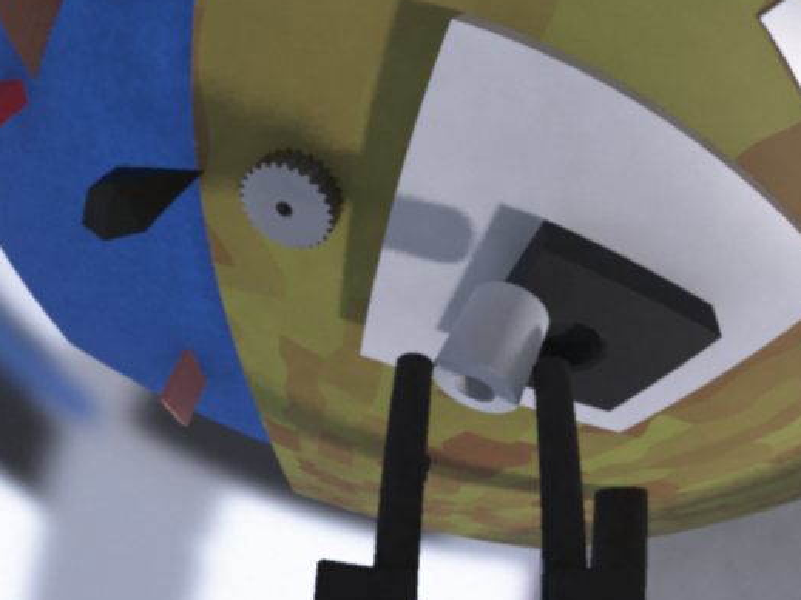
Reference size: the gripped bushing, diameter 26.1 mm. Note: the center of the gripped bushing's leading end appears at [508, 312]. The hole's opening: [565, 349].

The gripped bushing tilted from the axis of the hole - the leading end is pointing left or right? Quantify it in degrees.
right, 14 degrees
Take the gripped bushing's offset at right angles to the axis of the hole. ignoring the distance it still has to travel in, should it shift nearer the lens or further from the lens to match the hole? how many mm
further from the lens, 32.8 mm
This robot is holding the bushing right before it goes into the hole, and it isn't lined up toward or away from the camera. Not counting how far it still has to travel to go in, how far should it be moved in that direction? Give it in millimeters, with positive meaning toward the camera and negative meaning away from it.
-32.8 mm
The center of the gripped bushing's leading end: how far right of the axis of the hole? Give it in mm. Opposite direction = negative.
-20.6
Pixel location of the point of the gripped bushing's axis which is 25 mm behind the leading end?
[479, 376]
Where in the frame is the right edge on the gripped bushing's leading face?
[548, 322]
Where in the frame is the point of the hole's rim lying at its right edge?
[602, 351]
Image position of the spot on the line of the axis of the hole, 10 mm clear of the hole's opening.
[565, 371]
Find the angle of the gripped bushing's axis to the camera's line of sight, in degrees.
51 degrees
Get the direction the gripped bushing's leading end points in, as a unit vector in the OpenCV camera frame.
[0.38, -0.75, 0.54]
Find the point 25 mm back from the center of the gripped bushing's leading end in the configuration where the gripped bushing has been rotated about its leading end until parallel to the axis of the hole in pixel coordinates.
[500, 381]
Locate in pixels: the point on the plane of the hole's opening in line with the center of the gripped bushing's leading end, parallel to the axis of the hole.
[511, 290]
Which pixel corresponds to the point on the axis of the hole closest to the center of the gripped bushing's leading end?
[565, 371]
